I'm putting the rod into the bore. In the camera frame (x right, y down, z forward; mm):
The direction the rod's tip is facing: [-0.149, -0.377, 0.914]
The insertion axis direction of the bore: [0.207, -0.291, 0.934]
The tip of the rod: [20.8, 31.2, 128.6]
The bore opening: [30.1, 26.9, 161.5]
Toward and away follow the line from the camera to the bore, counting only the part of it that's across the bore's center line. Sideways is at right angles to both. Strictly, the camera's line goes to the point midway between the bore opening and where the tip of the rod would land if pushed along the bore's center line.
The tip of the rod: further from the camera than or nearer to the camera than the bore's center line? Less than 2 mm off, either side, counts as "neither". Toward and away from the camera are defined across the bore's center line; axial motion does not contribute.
Nearer
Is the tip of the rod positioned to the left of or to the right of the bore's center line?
Left
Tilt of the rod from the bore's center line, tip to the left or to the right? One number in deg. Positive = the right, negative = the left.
-21
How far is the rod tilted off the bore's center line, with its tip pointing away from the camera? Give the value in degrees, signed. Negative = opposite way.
-5
